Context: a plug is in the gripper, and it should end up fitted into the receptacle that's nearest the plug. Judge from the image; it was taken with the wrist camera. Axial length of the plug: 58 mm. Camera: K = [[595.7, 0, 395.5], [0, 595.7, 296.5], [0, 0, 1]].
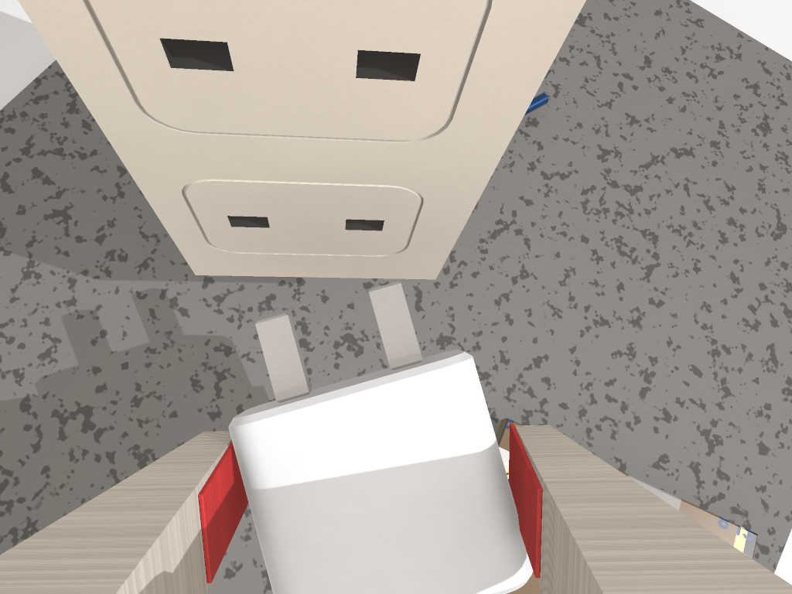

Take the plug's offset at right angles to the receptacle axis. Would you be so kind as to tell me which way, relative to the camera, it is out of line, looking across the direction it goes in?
Away from the camera
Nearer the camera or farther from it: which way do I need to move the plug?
Nearer the camera.
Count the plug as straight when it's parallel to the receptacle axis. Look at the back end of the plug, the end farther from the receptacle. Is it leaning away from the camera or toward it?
Away
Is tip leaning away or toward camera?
toward
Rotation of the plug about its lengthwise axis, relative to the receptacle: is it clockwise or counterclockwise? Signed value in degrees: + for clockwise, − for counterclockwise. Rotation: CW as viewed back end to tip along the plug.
-7
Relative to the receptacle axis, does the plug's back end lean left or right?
right
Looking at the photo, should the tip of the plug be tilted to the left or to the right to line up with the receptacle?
To the right.
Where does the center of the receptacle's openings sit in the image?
(307, 223)
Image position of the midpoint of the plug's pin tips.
(328, 301)
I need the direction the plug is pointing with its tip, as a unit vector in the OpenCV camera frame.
[-0.27, -0.96, 0.04]
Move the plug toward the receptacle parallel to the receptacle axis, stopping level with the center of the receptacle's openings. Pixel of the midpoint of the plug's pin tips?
(329, 230)
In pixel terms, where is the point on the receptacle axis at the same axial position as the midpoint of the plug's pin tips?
(305, 296)
